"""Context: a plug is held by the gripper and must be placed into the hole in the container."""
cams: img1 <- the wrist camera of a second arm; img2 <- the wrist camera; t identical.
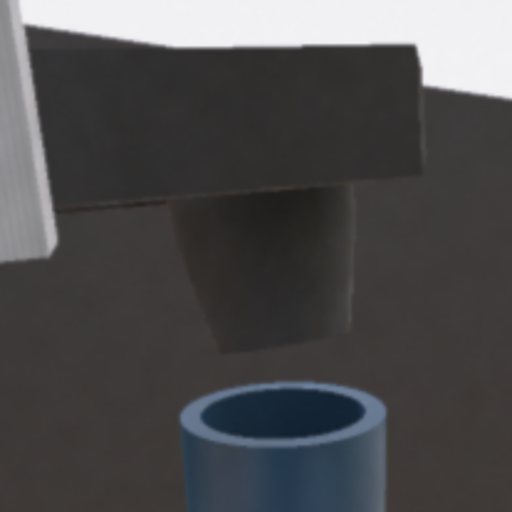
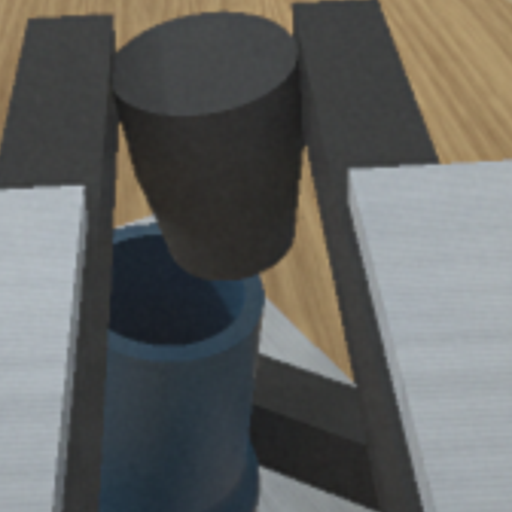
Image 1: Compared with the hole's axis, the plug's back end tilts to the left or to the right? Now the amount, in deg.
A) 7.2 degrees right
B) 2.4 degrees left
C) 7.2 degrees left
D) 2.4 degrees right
C
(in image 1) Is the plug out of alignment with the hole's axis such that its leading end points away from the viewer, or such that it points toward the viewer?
toward
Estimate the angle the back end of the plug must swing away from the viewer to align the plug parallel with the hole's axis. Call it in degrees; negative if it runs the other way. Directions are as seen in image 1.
-10.7
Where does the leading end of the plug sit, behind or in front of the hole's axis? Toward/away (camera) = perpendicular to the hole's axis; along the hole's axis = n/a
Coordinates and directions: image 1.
in front
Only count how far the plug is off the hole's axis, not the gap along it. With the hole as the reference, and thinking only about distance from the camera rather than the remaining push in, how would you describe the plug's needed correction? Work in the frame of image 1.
Further from the camera
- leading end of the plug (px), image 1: [283, 342]
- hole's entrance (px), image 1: [282, 411]
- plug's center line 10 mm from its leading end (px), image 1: [269, 256]
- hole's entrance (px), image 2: [163, 286]
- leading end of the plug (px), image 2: [232, 236]
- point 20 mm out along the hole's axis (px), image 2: [173, 160]
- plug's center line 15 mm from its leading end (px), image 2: [215, 139]
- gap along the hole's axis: 11 mm
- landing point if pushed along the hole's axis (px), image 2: [224, 307]
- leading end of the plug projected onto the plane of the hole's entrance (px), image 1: [286, 433]
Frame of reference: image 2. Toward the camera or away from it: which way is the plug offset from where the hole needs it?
Toward
